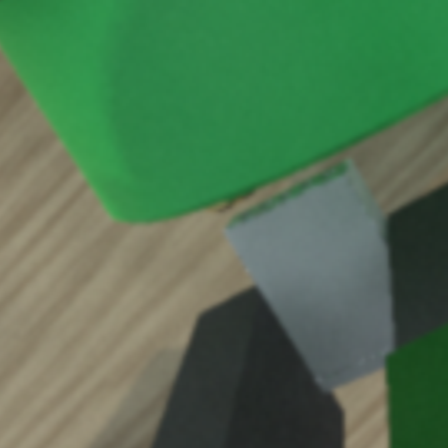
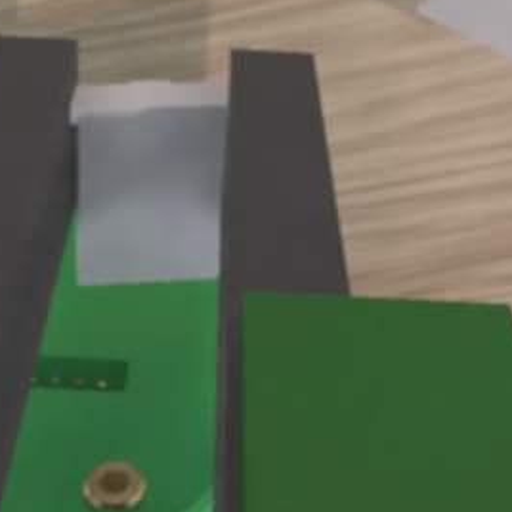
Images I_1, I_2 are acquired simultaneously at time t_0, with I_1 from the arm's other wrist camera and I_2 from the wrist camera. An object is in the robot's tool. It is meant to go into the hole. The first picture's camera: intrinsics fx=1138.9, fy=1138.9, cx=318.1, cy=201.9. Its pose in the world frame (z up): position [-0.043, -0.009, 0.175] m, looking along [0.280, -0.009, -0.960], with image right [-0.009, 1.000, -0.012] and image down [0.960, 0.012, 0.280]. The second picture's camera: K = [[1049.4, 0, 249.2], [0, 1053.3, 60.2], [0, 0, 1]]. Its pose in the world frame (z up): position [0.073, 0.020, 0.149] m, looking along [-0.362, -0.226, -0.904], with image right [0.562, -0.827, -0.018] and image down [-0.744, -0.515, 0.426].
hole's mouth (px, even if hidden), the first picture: (316, 95)
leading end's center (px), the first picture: (286, 194)
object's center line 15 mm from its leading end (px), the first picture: (345, 292)
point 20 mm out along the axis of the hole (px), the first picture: (400, 239)
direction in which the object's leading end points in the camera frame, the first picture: [-0.50, -0.83, -0.24]
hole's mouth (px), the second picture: (55, 371)
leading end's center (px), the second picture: (147, 270)
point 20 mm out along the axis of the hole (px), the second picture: (53, 240)
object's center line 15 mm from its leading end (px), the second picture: (150, 170)
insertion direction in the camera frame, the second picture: [-0.07, 0.90, 0.43]
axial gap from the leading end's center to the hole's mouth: 10.4 mm
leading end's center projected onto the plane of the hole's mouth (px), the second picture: (145, 333)
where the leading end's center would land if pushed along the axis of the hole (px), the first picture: (243, 124)
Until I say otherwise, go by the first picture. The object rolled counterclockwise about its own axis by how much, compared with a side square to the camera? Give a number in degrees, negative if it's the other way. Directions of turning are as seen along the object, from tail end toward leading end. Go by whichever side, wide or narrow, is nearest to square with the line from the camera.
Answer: +21
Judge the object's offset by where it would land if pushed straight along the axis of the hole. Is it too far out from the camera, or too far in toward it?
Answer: Too far out from the camera, 9.8 mm.
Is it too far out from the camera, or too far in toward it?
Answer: Too far out from the camera, 9.8 mm.
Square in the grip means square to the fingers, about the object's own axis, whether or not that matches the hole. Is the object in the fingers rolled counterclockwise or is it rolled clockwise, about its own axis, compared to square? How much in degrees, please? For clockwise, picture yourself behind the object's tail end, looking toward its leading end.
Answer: counterclockwise, 10°
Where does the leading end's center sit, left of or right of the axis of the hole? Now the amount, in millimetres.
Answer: left, 9.2 mm
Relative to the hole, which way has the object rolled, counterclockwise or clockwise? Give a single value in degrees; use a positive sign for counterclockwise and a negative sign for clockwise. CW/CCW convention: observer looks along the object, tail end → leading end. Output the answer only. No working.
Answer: +11
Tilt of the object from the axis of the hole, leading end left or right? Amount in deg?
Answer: 0°
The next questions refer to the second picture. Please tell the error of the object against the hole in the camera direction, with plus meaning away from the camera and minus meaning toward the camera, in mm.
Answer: +6.9 mm
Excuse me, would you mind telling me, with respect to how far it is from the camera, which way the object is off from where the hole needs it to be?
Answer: Too far from the camera
